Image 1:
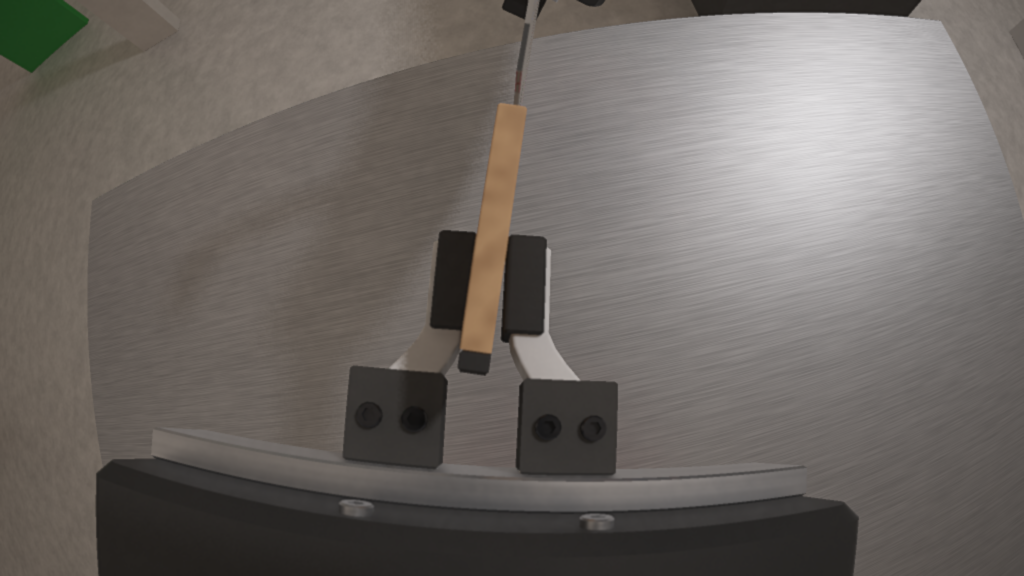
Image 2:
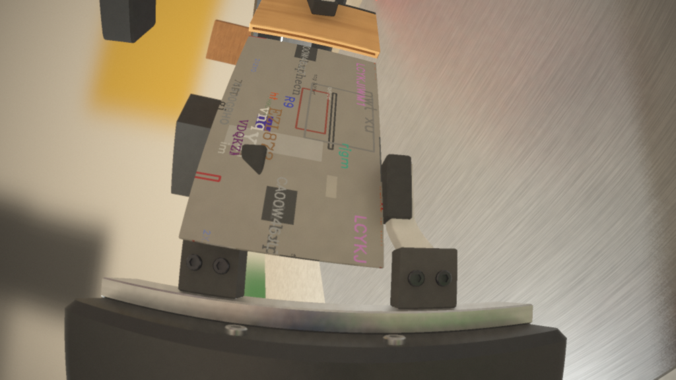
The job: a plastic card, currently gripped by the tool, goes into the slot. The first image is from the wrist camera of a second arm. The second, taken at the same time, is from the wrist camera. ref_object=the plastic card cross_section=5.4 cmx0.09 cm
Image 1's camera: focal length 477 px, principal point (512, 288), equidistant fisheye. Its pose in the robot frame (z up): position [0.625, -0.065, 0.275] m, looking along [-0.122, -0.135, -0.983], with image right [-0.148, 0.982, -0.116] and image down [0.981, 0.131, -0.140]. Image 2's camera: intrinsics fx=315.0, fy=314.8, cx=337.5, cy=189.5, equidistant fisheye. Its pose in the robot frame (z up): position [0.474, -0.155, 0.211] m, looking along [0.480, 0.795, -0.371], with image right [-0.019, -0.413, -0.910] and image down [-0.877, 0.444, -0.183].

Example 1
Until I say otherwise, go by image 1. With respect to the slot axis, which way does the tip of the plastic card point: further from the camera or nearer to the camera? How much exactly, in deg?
0 degrees
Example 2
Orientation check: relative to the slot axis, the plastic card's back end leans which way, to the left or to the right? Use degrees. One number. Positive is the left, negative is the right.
0
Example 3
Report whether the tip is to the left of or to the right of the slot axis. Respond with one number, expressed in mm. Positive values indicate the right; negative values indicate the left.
0.1
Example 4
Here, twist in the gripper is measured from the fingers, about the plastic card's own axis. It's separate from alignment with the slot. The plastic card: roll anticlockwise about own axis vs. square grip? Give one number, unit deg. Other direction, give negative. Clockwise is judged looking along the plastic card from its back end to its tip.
-11
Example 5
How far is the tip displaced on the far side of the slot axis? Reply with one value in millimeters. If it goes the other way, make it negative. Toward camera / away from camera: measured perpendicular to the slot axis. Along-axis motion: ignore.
-0.2
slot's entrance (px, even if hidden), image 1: (508, 164)
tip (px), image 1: (513, 134)
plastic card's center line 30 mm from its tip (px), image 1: (532, 17)
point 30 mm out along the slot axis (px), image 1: (527, 41)
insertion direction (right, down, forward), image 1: [-0.14, 0.99, -0.06]
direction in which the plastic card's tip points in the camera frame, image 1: [-0.15, 0.99, -0.06]
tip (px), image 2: (313, 48)
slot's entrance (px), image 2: (315, 39)
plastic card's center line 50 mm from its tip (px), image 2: (297, 142)
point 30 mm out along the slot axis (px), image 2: (307, 84)
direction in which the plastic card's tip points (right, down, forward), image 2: [0.04, -0.87, 0.50]
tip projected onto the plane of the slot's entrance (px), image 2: (314, 39)
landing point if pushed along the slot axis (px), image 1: (508, 164)
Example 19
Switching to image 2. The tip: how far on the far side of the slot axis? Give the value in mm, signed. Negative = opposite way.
0.1
